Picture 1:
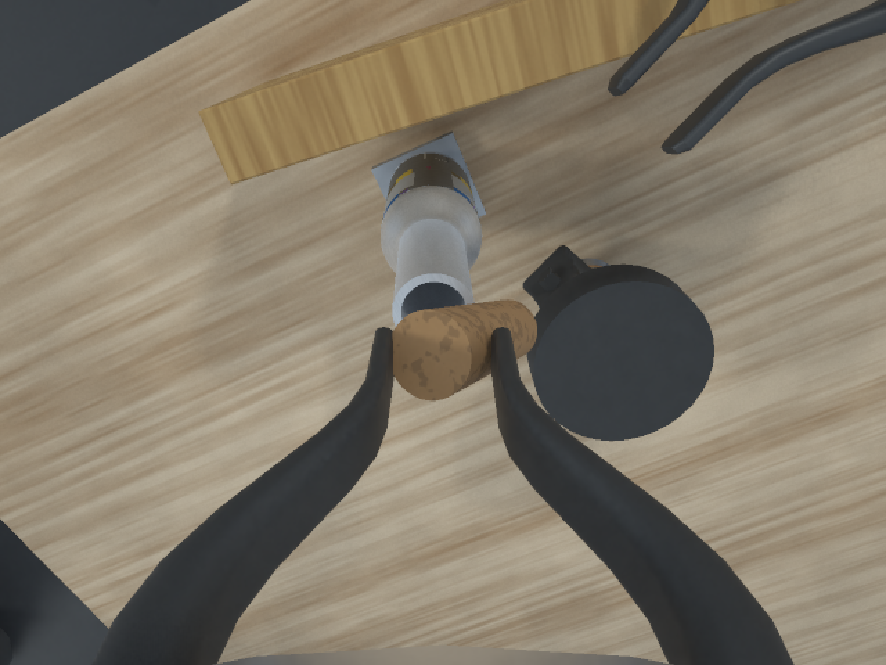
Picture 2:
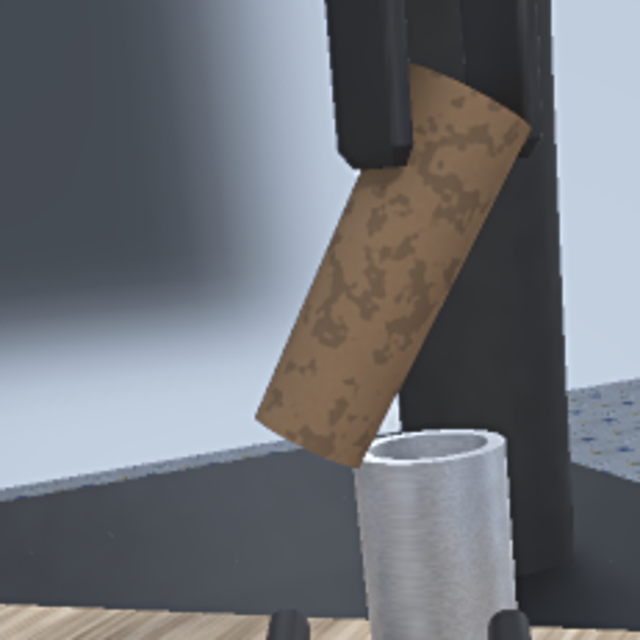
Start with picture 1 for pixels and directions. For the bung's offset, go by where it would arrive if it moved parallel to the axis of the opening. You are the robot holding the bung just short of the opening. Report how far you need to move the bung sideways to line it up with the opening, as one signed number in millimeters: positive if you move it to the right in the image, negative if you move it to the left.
-15.3 mm
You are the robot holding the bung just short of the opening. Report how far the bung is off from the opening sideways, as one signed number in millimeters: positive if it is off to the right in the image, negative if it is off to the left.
+15.3 mm
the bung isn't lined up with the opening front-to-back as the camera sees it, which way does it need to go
forward, toward the camera
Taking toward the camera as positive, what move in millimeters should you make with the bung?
5.1 mm
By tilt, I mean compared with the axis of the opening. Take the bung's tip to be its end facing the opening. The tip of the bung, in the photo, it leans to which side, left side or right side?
right
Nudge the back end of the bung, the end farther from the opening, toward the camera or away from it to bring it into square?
Away from it
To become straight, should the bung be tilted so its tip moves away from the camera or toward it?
It should be tilted so its tip moves toward the camera.
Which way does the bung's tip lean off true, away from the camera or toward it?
Away
